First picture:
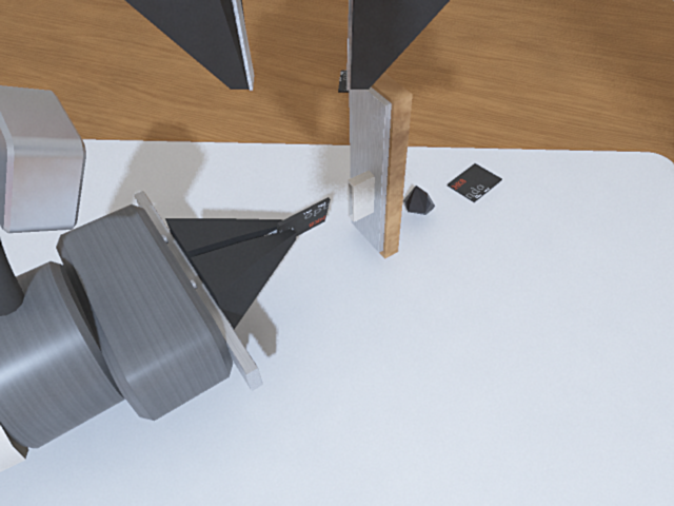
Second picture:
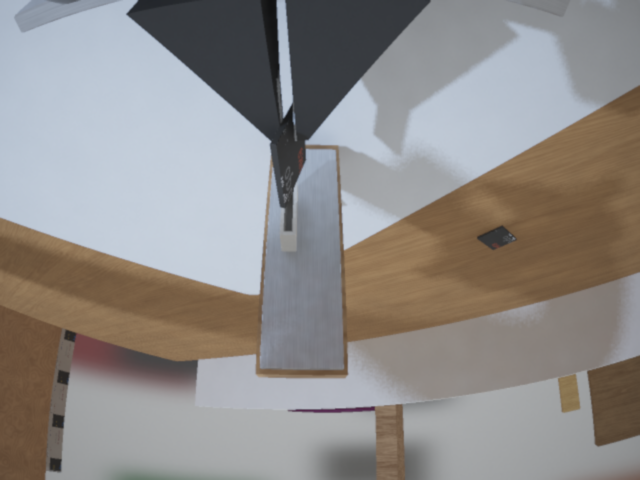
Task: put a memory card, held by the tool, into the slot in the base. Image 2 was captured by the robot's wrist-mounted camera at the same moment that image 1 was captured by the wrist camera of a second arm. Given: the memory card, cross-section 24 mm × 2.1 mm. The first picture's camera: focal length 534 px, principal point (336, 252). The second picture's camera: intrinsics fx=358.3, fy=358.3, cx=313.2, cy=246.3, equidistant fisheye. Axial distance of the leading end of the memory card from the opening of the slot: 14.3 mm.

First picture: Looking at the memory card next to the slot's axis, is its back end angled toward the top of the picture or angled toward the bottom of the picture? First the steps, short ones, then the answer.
Leading end at (326, 209)
20 mm back along its center line: (296, 225)
If it were straight, that would be at (295, 224)
The difference has a component of 1.3 px toward the bottom of the picture
At about 1.86 px/mm, that's 1.3 / 1.86 = 0.7 mm
Its back end leans asin(0.7 / 20) = 2° that way, so its leading end points toward the top of the picture
So: down
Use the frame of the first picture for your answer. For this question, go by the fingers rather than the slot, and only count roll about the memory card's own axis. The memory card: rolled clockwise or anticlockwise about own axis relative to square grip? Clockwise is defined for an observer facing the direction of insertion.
clockwise
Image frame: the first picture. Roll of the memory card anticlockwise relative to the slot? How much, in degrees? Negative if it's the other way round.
-17
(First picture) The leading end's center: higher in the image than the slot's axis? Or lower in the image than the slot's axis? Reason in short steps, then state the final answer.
Leading end at (326, 209), slot at (350, 201)
Gap along the axis ≈ 14.3 mm
Pushed straight in, it lands at (348, 199)
Its miss has a component of 3.0 px toward the top of the picture
Scale that way ≈ 1.8 px/mm
Offset = 3.0 / 1.8 = 1.7 mm
So: higher
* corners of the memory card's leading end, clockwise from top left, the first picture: (328, 196), (330, 199), (325, 221), (323, 218)
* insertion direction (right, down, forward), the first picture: [0.84, -0.43, 0.33]
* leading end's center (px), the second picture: (293, 182)
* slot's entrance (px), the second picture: (288, 204)
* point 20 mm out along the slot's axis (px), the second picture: (287, 172)
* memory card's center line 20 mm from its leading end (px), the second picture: (289, 144)
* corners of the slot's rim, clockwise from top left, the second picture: (286, 180), (294, 180), (292, 231), (283, 231)
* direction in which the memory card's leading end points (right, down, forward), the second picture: [0.02, 0.47, 0.88]
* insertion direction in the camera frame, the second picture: [-0.03, 0.47, 0.88]
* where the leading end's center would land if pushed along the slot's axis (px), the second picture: (294, 204)
